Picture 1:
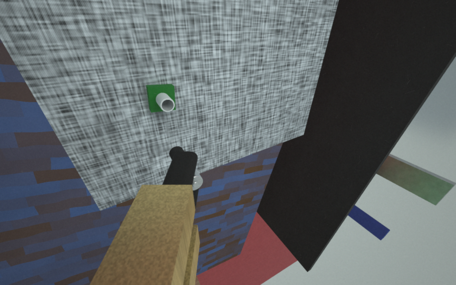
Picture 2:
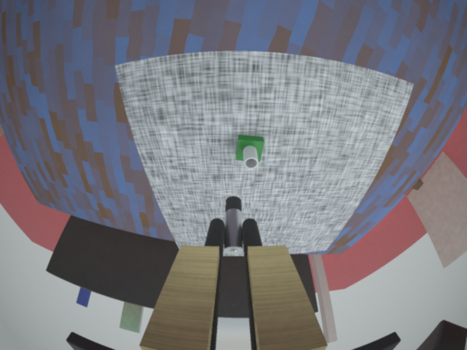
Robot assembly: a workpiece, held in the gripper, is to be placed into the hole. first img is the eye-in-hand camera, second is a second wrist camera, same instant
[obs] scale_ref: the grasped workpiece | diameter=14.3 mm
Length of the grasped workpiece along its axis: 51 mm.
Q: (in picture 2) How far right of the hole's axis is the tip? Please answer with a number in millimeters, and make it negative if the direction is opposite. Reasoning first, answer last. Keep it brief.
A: Tip at (233, 201), hole at (251, 163)
Gap along the axis ≈ 73.3 mm
Pushed straight in, it lands at (233, 153)
Its miss has a component of 17.1 px left
Scale that way ≈ 0.83 px/mm
Offset = 17.1 / 0.83 = 20.6 mm
Answer: -20.6
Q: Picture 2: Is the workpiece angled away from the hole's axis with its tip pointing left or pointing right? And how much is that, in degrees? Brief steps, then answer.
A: Tip at (233, 201)
50 mm back along its center line: (233, 250)
If it were straight, that would be at (233, 250)
The difference has a component of 0.0 px right
At about 1.32 px/mm, that's 0.0 / 1.32 = 0.0 mm
Its tail end leans asin(0.0 / 50) = 0° that way
Answer: 0°
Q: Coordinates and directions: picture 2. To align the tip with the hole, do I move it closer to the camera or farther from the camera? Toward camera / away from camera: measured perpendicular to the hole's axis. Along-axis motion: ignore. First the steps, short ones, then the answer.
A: Picture 2: tip at (233, 201), hole at (251, 163)
Picture 1: tip at (176, 152), hole at (167, 105)
Let g be the gap along the axis, d the offset away from picture 2's camera, and s the offset to the right in picture 2
s ≈ -20.6 mm
In picture 2 it looks 32.2 mm out along the axis: 0.63 g + 0.77 d + 0.05 s = 32.2
In picture 1 it looks -23.8 mm across the axis (right is positive): 0.91 d + 0.42 s = -23.8
Solving: g = 73.1 mm, d = -16.6 mm
Answer: Farther
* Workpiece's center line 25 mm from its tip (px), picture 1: (184, 166)
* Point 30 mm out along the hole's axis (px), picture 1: (174, 113)
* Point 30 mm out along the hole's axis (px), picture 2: (252, 180)
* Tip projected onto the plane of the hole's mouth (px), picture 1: (158, 123)
